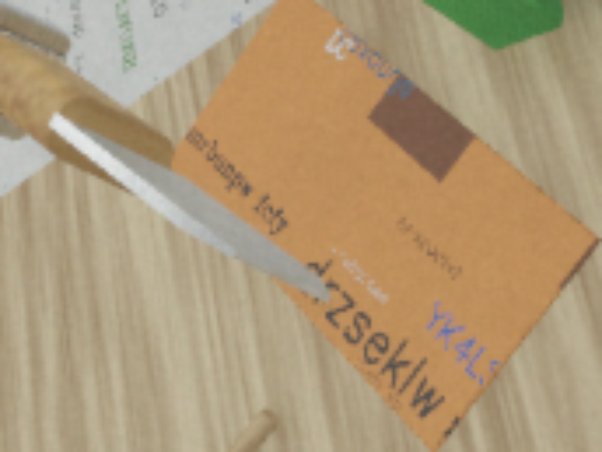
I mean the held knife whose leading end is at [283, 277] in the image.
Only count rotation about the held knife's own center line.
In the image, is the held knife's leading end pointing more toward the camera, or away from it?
toward
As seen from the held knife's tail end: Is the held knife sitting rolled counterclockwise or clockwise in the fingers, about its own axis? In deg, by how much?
3° counterclockwise
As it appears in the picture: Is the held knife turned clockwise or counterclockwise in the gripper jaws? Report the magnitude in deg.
3° clockwise
